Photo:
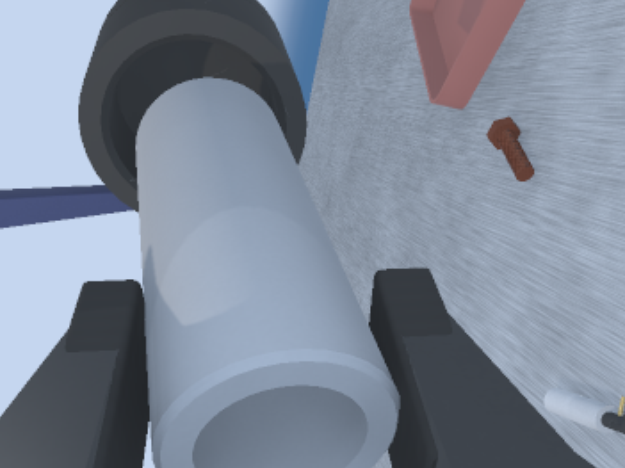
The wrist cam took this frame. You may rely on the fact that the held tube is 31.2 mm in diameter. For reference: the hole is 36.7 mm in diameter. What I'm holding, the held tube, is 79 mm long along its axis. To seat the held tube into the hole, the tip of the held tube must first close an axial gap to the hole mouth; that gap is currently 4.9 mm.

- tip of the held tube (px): [210, 151]
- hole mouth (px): [195, 131]
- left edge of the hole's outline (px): [109, 133]
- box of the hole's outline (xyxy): [108, 42, 279, 206]
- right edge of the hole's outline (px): [279, 130]
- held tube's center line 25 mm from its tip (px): [225, 213]
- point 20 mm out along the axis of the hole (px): [197, 175]
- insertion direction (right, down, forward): [-0.12, -0.66, 0.74]
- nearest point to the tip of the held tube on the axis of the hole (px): [196, 141]
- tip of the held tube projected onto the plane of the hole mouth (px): [209, 141]
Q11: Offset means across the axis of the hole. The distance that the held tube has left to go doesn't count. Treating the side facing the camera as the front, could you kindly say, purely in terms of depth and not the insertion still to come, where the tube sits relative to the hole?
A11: Behind it
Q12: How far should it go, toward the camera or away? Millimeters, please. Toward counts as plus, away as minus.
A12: +2 mm
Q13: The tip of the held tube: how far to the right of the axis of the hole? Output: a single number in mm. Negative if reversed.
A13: 3
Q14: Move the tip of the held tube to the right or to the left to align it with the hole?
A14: left
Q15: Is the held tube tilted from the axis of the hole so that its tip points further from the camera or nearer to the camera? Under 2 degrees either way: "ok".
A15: ok
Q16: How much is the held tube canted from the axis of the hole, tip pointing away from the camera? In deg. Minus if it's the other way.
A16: -1
